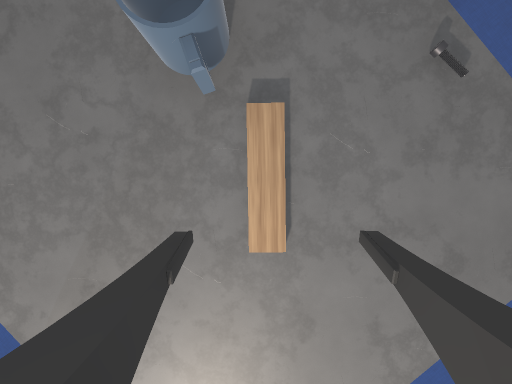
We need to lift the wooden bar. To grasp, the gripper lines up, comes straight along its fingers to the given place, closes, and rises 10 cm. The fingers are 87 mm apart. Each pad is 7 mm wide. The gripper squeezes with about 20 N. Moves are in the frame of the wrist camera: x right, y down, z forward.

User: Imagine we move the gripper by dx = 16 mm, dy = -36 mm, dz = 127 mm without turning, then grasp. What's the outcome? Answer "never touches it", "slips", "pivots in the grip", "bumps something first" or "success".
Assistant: success

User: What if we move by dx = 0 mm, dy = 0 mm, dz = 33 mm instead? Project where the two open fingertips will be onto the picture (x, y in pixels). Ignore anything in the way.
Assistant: (205, 227) and (338, 227)

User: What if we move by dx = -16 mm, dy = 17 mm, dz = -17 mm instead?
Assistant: (149, 279) and (338, 279)

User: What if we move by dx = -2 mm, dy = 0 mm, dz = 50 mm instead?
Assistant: (206, 224) and (328, 224)

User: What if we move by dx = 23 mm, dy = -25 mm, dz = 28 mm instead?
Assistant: (239, 188) and (377, 188)
